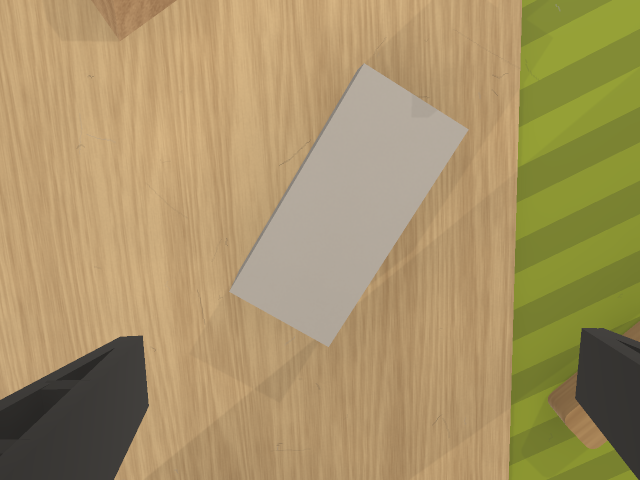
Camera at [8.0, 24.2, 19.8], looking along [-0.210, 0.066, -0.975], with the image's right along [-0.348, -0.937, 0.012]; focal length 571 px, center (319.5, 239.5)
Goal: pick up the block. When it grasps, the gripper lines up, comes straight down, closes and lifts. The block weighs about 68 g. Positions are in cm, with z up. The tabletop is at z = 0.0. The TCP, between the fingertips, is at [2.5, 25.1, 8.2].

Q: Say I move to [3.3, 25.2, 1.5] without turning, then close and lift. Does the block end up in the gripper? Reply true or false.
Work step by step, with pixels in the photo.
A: Open fingertips: [193, 260] and [479, 256]
Their height above the table: 1.5 cm
Way in: clear.
The fingers overlap it by 1.0 cm from their tips.
Width at the pads: 4.9 cm
Once gripped, the pads press on it about 10° from head-on.
Weight: about 68 g
Center of mass: [343, 206], 2.0 cm horizontally from the middle of where it's gripped
The pads can hold that.
Answer: true
